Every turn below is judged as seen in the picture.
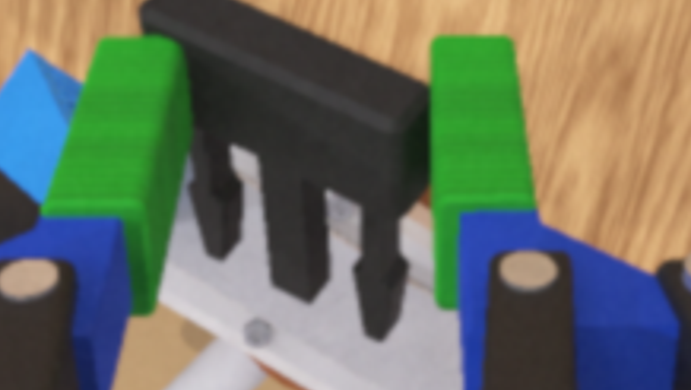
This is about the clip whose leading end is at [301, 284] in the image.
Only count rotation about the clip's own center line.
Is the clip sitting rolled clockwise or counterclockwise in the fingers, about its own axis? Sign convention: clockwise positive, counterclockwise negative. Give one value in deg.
32
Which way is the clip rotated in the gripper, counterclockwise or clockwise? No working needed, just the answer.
Clockwise
